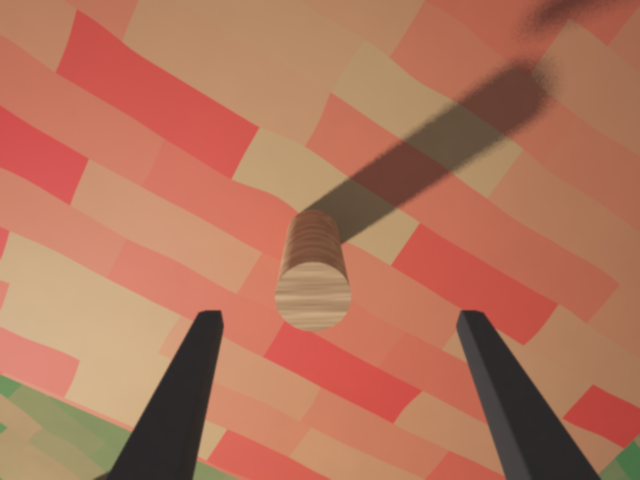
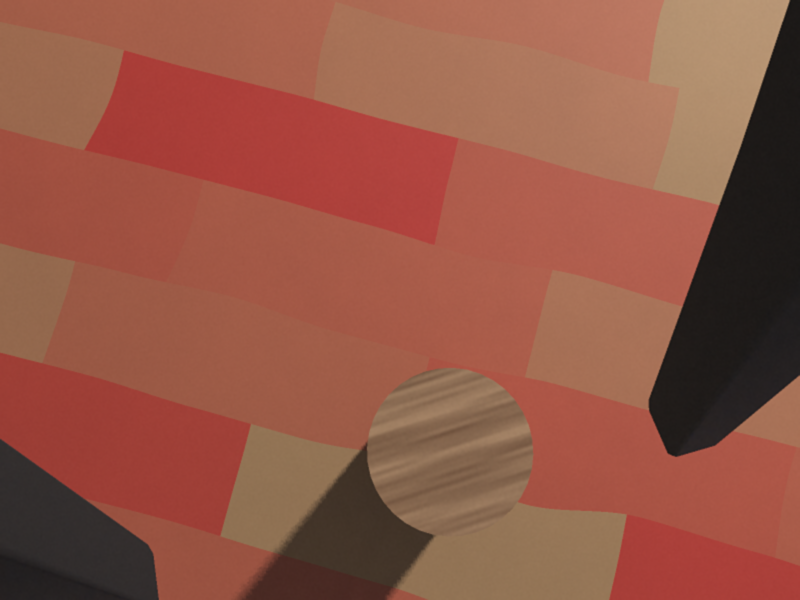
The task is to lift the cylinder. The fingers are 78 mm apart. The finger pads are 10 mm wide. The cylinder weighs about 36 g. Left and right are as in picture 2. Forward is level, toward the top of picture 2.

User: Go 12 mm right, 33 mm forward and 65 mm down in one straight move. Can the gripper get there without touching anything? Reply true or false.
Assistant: true
